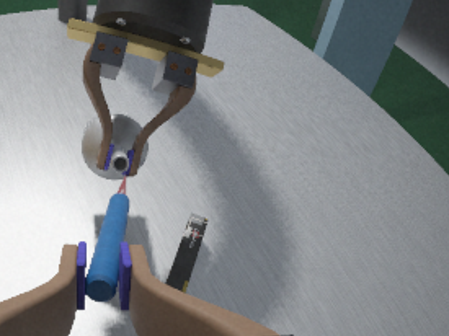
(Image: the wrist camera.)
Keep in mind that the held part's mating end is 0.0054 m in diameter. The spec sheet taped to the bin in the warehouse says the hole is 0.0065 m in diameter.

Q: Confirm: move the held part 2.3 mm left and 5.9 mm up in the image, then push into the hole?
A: Not yet. Swing the held part's back end 8° right and 2° up in the image, pivoting on its tip. Then make that move, and push it straight in.

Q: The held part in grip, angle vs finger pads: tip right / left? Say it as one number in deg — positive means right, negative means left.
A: 8

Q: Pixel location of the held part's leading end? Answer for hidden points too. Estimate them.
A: [125, 177]

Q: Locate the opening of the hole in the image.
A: [120, 164]

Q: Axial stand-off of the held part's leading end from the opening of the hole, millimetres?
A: Hard to tell from nearly end-on: roughly 0 to 18 mm. A look from the side would settle it.

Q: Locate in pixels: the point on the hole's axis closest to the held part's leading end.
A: [120, 165]

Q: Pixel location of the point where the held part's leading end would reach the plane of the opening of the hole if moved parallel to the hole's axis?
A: [124, 175]

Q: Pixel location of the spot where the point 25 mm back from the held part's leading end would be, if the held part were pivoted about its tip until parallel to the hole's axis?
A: [129, 190]
